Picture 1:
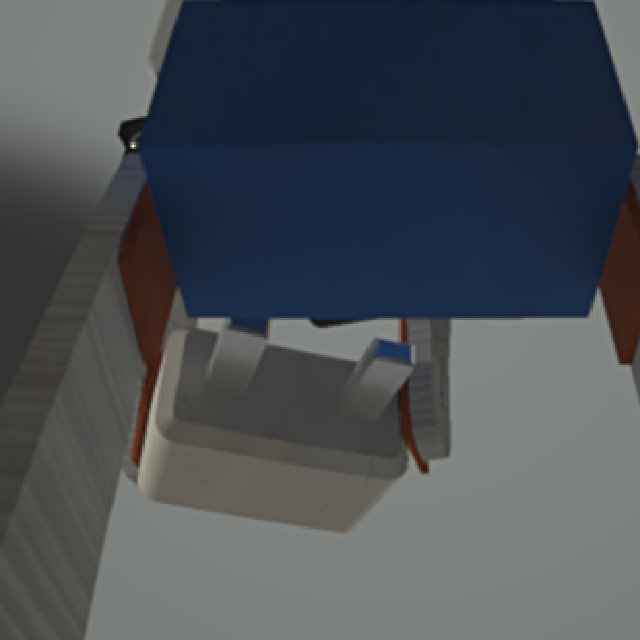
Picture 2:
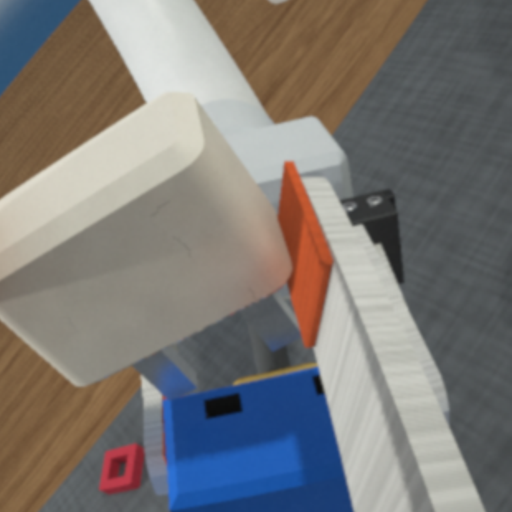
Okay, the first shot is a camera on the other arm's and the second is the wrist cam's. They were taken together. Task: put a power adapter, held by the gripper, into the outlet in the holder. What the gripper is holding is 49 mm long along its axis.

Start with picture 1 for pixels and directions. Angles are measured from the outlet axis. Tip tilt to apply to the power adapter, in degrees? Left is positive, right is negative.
+19.9°
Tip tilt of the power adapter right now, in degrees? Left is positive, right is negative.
-19.9°
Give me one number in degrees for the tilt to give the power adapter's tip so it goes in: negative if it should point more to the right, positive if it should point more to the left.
+19.9°
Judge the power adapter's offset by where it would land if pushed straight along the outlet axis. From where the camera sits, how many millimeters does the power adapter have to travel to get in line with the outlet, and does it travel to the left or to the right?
6.7 mm, to the right
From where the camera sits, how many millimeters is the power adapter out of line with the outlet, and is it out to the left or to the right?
6.7 mm, to the left
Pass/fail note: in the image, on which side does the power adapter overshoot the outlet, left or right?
Left
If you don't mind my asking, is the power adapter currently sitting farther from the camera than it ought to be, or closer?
farther
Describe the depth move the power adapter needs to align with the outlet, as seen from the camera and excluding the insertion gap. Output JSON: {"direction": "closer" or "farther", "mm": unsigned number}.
{"direction": "closer", "mm": 0.8}
